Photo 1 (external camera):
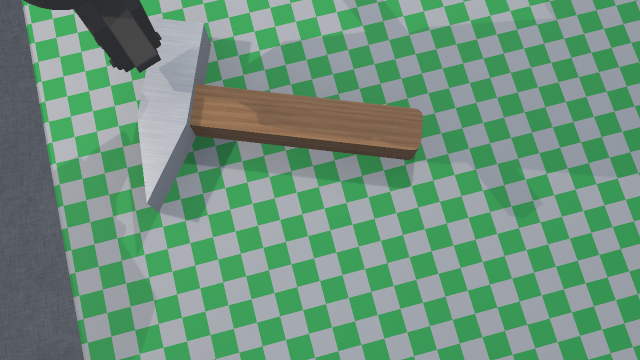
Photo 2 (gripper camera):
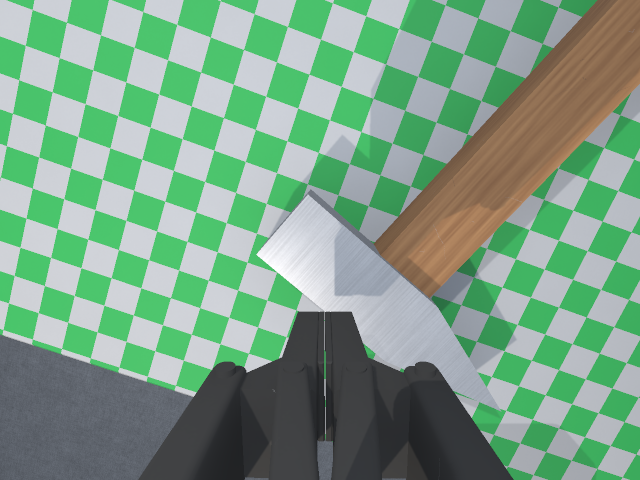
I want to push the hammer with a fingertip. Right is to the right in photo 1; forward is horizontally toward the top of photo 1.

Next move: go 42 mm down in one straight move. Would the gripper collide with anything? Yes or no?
Yes
